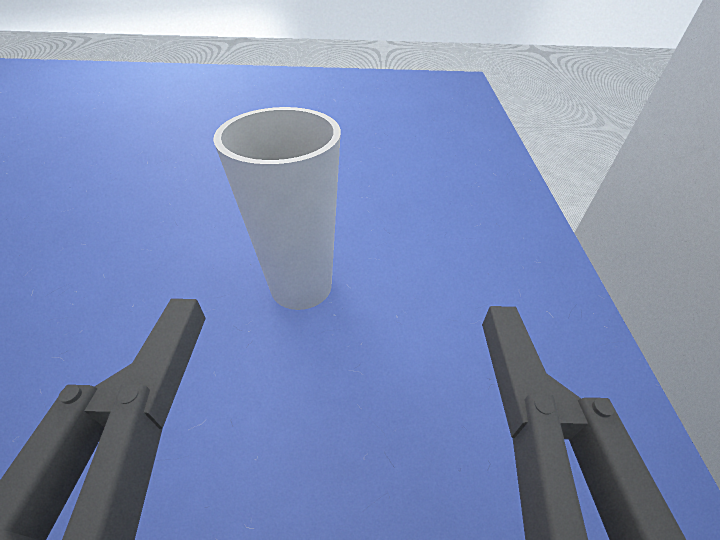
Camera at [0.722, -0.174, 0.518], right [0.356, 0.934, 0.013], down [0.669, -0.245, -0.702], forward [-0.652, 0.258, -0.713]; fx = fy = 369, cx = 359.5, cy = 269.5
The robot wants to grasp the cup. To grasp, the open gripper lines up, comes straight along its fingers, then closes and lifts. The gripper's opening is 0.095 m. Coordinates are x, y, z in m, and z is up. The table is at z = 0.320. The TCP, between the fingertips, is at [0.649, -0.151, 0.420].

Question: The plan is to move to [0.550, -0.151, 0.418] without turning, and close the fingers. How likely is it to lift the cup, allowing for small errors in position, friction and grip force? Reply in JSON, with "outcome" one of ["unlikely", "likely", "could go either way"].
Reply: {"outcome": "could go either way"}
